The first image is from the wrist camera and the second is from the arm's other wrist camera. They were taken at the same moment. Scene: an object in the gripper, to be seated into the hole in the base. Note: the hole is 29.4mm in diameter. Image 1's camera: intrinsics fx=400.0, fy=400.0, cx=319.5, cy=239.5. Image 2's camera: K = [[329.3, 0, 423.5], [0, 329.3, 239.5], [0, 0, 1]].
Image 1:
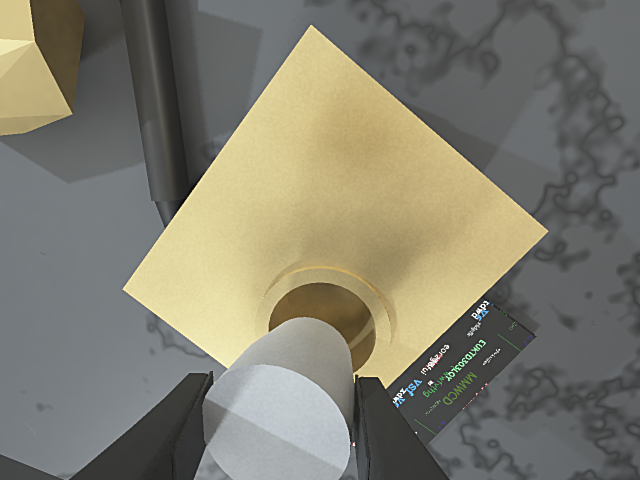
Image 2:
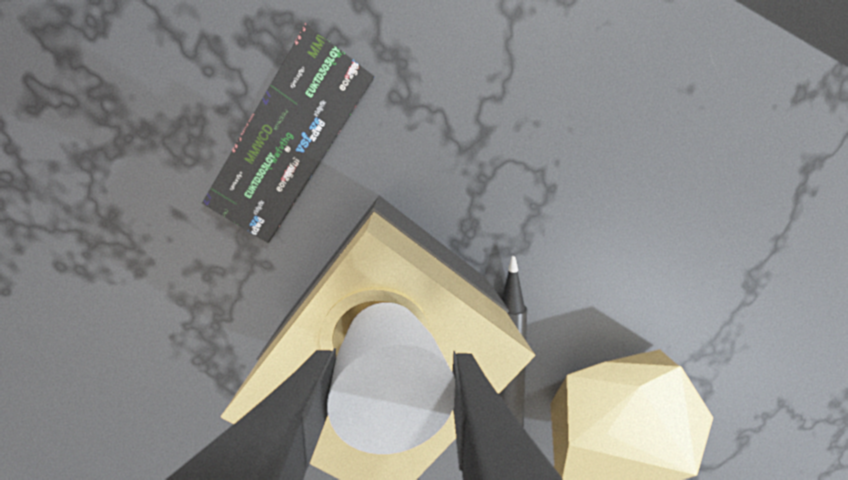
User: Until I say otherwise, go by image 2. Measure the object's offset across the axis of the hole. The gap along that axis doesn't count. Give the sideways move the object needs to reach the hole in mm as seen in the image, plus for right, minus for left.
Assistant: -2.5 mm
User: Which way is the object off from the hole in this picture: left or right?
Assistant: right
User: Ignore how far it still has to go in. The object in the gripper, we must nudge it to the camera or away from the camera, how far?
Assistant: Away from the camera, 5.0 mm.
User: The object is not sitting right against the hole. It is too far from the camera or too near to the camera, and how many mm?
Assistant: Too near to the camera, by 5.0 mm.
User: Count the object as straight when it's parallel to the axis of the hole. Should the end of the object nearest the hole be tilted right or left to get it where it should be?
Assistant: right
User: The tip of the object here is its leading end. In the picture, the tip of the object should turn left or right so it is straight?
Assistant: right
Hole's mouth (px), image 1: (321, 333)
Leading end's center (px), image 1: (308, 357)
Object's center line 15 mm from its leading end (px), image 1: (292, 390)
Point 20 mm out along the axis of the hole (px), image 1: (313, 375)
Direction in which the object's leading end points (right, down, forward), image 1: [0.21, -0.24, 0.95]
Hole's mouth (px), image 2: (376, 340)
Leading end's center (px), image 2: (384, 335)
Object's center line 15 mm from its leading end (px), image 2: (388, 364)
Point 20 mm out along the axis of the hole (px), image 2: (371, 380)
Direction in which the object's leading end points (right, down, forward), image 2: [-0.19, -0.26, 0.95]
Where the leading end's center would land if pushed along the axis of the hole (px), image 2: (385, 328)
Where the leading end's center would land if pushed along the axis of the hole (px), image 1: (310, 348)
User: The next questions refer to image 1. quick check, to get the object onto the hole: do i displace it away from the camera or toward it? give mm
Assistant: toward the camera, 5.1 mm
